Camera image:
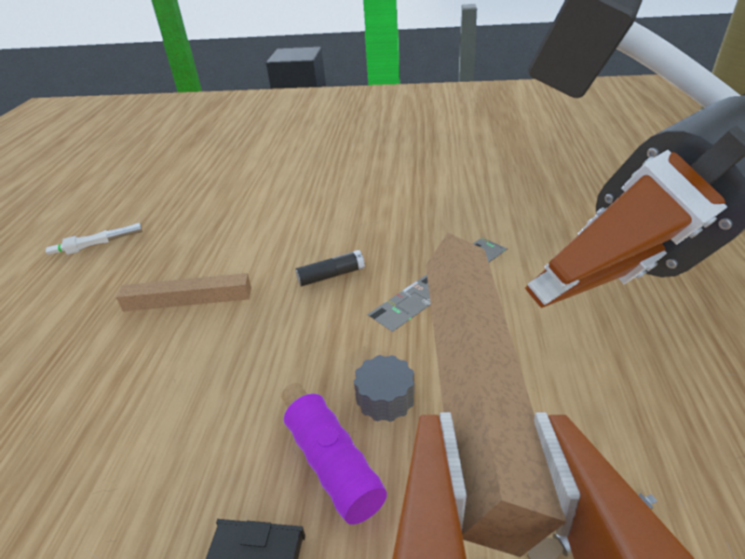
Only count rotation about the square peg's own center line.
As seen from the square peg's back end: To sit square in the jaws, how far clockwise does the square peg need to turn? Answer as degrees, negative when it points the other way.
-27
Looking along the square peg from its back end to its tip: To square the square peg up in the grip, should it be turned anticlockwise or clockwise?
Anticlockwise
